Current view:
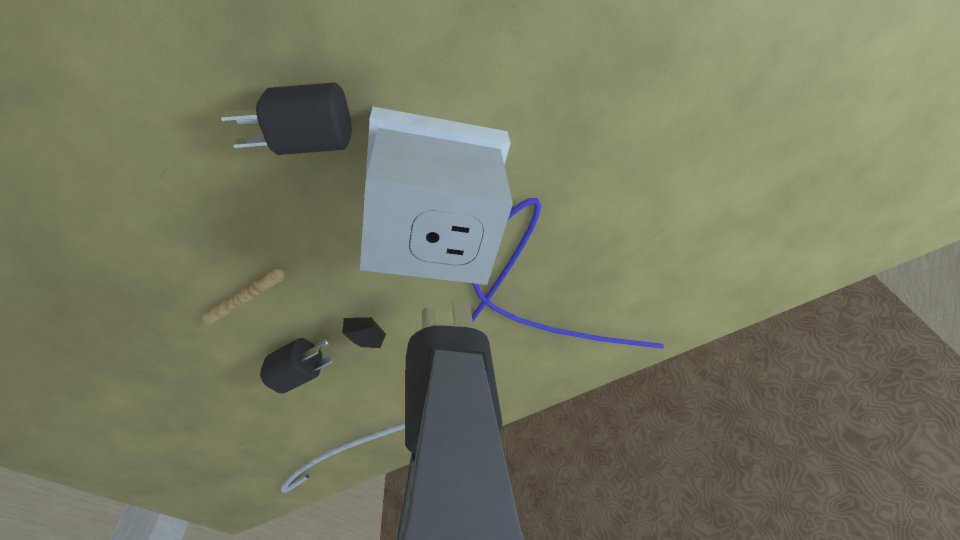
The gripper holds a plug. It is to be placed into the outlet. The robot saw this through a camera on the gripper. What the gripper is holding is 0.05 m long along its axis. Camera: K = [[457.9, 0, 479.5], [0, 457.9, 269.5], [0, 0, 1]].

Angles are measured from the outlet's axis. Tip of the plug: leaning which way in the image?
Left
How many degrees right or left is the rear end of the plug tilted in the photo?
3° right.
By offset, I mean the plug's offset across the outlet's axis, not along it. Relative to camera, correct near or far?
Near
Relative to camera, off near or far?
Far
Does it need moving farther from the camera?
No.
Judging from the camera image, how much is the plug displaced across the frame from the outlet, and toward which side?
1.4 mm toward the left
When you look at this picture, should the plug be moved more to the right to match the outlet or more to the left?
right
